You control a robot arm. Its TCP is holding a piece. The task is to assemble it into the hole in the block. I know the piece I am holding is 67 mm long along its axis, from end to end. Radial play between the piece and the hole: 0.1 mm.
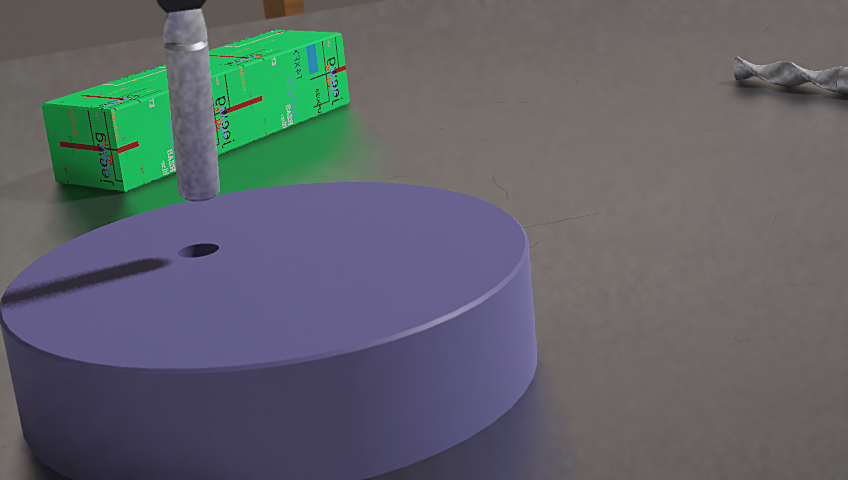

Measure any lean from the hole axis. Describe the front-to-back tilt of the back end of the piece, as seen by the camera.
Leaning toward the camera

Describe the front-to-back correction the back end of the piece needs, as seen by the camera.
Leaning away from the camera

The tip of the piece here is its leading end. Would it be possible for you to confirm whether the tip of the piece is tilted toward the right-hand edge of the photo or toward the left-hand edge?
It is tilted toward the left-hand edge.

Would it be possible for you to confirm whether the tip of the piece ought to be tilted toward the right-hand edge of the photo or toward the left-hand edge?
It ought to be tilted toward the right-hand edge.

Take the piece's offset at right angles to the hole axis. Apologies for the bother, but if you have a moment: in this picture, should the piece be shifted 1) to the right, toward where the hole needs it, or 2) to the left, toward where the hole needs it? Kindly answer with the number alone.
2

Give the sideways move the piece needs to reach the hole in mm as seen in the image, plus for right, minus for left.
-1.8 mm

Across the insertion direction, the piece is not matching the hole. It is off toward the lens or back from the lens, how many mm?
Toward the lens, 2.5 mm.
